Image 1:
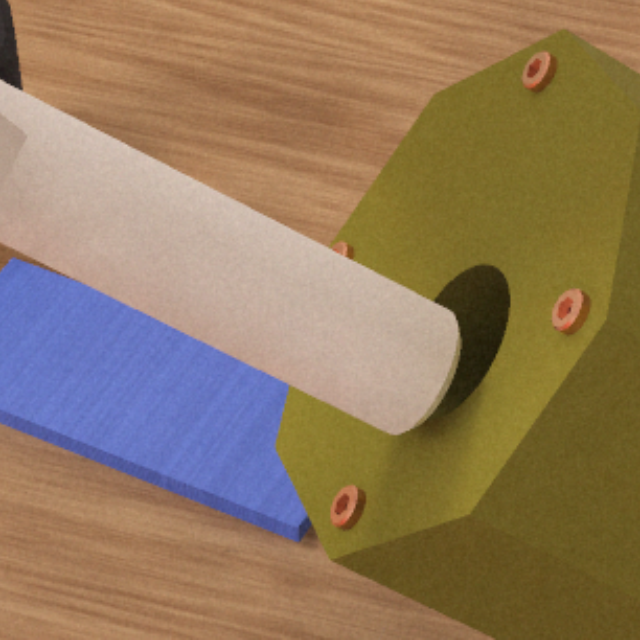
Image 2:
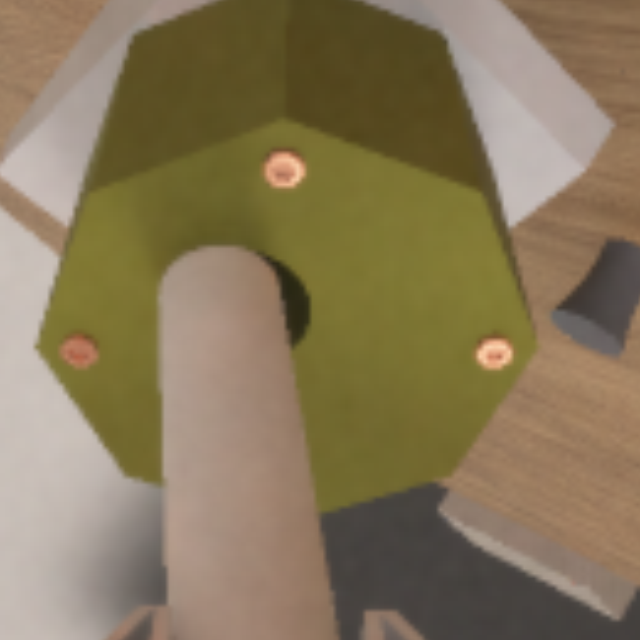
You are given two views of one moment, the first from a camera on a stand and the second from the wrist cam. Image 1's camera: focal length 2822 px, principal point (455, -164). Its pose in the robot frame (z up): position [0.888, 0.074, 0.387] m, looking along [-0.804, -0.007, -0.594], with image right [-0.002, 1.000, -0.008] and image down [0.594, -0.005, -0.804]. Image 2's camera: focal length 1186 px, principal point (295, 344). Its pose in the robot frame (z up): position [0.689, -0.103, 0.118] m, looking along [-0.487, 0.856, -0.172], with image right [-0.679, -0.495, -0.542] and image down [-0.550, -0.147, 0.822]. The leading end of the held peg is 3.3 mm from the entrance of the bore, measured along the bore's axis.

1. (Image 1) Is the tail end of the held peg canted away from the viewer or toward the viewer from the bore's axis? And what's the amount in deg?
away, 6°
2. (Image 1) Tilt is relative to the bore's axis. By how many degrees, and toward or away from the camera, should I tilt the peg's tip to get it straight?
6 degrees, away from the camera.
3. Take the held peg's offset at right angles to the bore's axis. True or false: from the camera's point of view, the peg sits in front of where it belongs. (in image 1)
True
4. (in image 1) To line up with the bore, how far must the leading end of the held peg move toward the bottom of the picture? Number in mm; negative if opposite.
-6
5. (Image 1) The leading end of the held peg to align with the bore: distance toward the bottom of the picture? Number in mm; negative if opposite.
-6
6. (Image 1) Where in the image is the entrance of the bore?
(455, 341)
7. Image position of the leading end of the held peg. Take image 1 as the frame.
(429, 376)
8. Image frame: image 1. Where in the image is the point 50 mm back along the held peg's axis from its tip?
(129, 225)
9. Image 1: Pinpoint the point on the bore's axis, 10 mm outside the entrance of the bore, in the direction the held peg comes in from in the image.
(402, 312)
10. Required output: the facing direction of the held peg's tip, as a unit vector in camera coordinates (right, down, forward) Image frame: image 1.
[0.82, 0.47, 0.32]
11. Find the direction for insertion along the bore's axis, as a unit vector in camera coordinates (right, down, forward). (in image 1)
[0.77, 0.48, 0.42]
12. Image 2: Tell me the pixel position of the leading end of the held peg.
(219, 290)
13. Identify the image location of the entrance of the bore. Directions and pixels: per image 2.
(238, 311)
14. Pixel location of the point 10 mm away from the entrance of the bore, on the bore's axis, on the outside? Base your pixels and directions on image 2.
(235, 348)
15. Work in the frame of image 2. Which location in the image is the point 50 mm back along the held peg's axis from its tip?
(241, 514)
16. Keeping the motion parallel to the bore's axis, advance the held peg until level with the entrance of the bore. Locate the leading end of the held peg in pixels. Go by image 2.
(220, 278)
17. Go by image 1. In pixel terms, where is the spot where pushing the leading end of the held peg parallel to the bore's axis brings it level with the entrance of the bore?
(446, 385)
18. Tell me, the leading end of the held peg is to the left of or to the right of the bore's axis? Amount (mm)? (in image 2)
left, 3 mm
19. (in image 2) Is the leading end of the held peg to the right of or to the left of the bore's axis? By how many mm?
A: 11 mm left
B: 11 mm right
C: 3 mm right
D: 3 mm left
D
